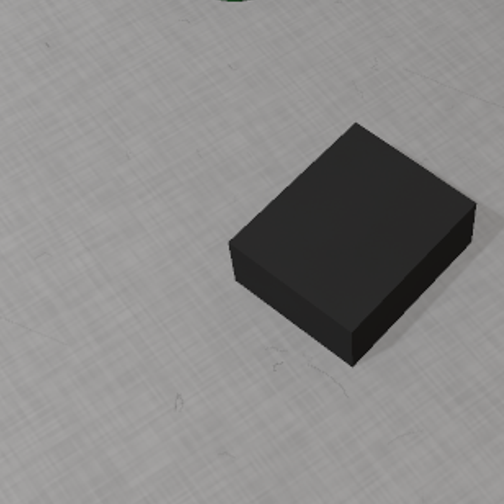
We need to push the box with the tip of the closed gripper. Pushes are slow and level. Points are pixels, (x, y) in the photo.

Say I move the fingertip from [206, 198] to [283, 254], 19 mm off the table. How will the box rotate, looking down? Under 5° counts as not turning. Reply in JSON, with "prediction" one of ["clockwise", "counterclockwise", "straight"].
{"prediction": "counterclockwise"}
